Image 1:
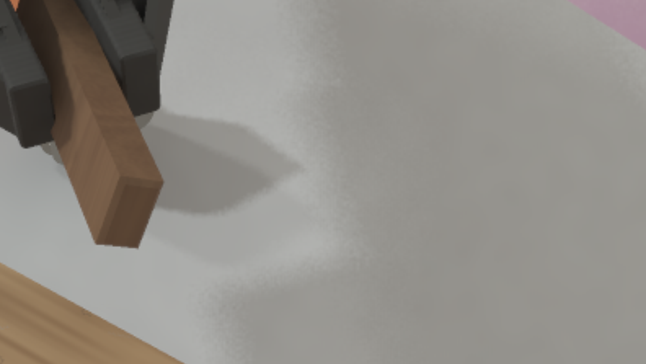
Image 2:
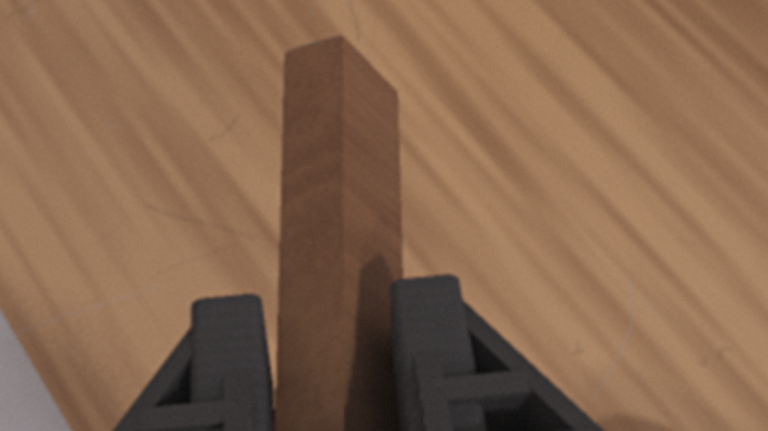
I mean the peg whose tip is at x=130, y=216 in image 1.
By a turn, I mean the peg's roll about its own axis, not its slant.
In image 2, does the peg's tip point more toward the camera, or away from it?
Away
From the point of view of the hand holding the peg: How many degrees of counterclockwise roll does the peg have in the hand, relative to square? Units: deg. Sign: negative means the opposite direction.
+27
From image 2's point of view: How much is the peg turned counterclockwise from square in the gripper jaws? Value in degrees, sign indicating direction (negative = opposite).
+27
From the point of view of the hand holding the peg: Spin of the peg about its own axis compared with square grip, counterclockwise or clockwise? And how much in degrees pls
Counterclockwise, 27 degrees
